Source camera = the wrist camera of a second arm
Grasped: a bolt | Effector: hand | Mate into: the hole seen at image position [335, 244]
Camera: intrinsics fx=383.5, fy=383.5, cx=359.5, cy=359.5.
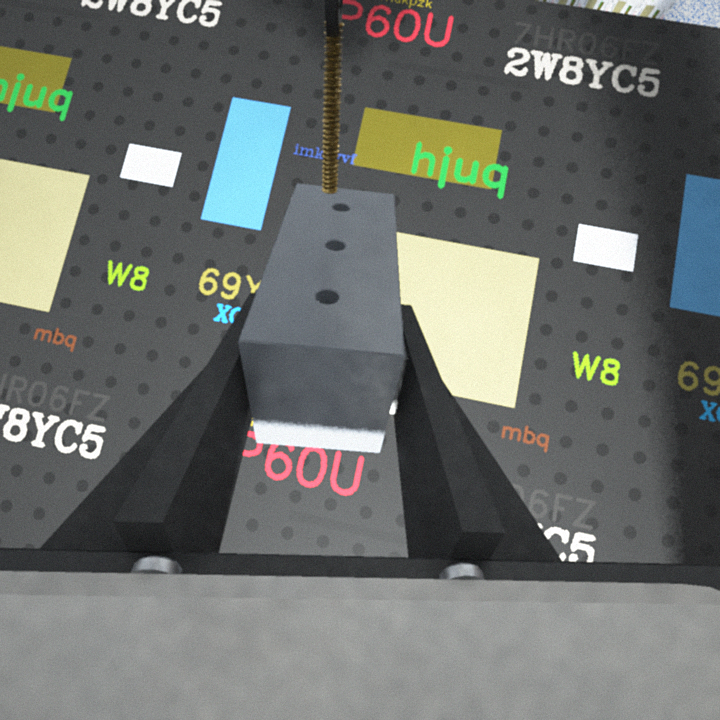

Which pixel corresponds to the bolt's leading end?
[329, 191]

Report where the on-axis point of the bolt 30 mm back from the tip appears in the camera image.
[333, 35]

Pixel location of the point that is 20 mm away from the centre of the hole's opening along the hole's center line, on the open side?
[339, 161]

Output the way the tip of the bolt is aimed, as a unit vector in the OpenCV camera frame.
[-0.08, 0.72, 0.68]

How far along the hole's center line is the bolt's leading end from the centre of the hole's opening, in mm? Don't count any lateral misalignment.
9.7 mm

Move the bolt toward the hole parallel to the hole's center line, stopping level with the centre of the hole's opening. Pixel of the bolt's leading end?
[328, 227]

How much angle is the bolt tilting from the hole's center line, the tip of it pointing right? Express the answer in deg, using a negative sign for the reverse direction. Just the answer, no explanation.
1

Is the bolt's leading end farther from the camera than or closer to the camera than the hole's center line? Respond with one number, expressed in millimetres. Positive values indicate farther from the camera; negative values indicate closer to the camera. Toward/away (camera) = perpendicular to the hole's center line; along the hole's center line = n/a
8.7

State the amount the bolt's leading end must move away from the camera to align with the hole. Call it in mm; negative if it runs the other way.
-8.7
